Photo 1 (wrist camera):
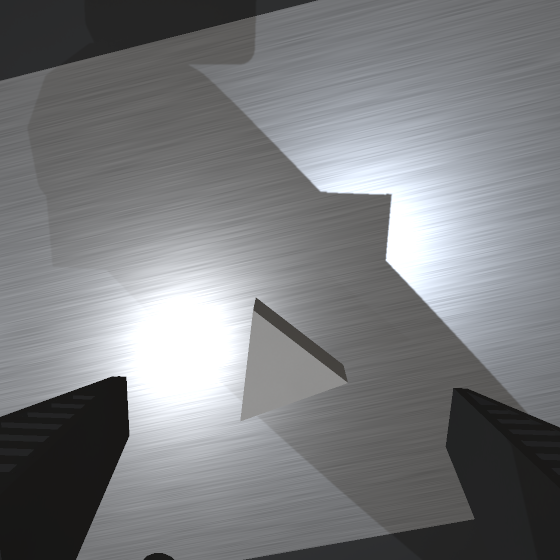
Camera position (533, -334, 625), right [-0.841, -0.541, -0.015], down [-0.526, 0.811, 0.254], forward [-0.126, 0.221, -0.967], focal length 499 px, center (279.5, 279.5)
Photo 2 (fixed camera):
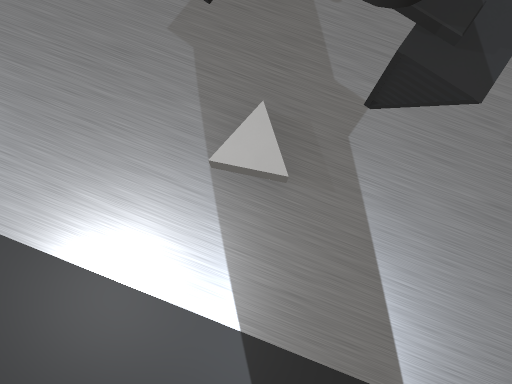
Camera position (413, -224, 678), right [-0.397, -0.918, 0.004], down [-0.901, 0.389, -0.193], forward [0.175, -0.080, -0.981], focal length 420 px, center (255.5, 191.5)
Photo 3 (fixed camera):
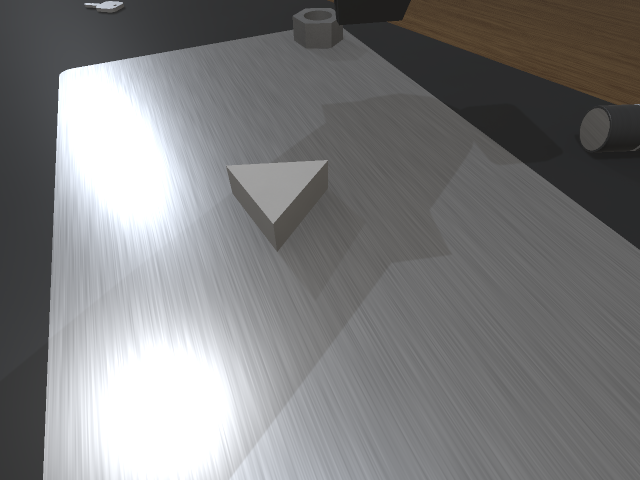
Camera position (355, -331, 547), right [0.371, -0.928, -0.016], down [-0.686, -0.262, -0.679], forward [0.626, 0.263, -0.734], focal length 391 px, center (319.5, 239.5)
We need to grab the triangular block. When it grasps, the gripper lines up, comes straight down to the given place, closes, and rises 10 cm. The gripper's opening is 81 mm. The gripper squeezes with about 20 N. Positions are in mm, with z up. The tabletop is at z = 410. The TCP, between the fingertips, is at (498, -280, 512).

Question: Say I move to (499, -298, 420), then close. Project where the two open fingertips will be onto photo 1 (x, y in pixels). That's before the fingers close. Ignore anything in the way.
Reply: (213, 264) and (405, 271)

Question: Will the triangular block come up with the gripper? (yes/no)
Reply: no

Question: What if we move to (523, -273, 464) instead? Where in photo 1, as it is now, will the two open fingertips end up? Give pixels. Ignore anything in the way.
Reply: (98, 315) and (335, 324)

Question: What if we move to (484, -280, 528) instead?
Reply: (160, 473) and (521, 486)
